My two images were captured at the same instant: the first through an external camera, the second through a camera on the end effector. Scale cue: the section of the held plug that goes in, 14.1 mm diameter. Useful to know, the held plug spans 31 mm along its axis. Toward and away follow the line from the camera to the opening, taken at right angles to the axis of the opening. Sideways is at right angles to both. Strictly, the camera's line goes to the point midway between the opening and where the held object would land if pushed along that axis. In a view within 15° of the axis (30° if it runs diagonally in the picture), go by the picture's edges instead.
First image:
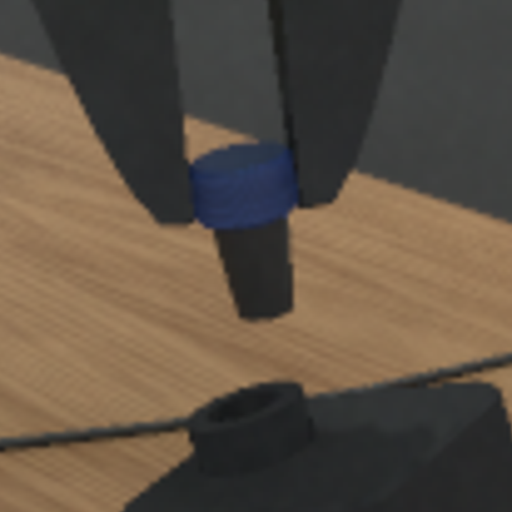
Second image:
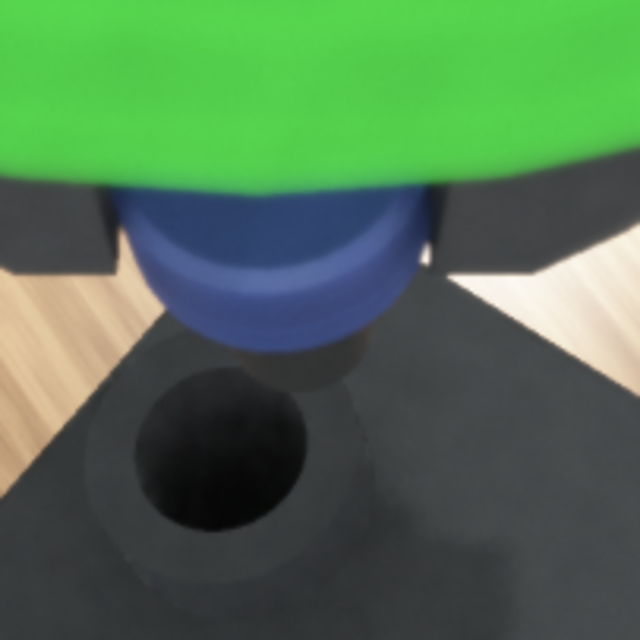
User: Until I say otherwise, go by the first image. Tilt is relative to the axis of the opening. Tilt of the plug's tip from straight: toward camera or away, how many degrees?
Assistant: Away, 5°
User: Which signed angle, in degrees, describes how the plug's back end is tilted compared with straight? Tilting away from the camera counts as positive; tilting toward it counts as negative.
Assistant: -5°
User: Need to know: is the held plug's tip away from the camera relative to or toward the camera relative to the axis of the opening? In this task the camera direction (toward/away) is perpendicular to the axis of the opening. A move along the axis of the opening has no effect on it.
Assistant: Away
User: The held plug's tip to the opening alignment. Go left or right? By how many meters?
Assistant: Left, 0.009 m
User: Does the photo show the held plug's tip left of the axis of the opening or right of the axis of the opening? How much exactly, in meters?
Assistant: Right, 0.009 m
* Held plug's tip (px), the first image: x=266, y=310
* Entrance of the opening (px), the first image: x=243, y=405
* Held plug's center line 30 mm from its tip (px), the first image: x=238, y=159
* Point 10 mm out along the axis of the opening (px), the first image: x=228, y=355
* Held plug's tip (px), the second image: x=299, y=324
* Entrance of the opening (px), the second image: x=220, y=447
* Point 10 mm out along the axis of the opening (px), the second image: x=192, y=396
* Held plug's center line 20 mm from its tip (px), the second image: x=279, y=208
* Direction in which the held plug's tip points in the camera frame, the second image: [0.07, 0.41, 0.91]
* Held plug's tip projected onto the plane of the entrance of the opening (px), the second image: x=332, y=408
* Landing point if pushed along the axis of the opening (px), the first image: x=289, y=385
